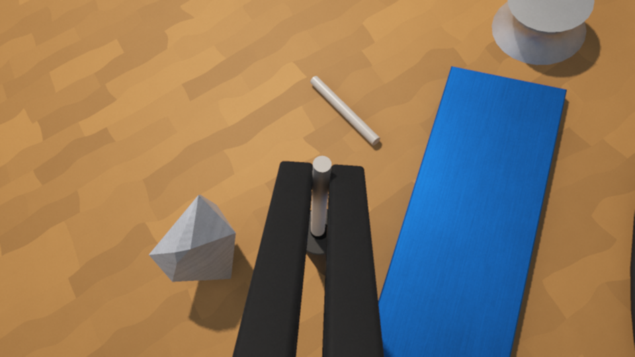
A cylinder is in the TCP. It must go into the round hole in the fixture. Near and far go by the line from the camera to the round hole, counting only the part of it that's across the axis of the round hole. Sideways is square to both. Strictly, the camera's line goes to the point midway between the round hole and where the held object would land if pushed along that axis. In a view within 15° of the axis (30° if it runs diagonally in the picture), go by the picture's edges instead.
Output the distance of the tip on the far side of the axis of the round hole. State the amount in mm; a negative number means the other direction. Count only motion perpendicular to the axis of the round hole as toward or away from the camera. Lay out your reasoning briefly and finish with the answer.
Tip at (317,229), round hole at (319,230)
Gap along the axis ≈ 2.5 mm
Pushed straight in, it lands at (318,231)
Its miss has a component of 0.3 px to the near side
Scale that way ≈ 2.77 px/mm
Offset = 0.3 / 2.77 = 0.1 mm
Answer: -0.1
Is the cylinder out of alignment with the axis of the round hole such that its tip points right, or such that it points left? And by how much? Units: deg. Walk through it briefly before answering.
Tip at (317,229)
30 mm back along its center line: (320,191)
If it were straight, that would be at (302,199)
The difference has a component of 19.8 px right
At about 3.55 px/mm, that's 19.8 / 3.55 = 5.6 mm
Its tail end leans asin(5.6 / 30) = 11° that way, so its tip points left
Answer: 11 degrees left
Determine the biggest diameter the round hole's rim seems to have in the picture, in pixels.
19
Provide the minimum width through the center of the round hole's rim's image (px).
18
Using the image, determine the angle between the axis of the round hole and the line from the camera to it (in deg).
18
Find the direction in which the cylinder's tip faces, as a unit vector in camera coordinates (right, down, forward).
[-0.02, 0.46, 0.89]
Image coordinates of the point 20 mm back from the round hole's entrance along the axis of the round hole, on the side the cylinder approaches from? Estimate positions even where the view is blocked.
(310,212)
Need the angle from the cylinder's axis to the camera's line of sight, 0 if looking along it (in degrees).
21
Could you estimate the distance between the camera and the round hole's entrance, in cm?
16.4 cm
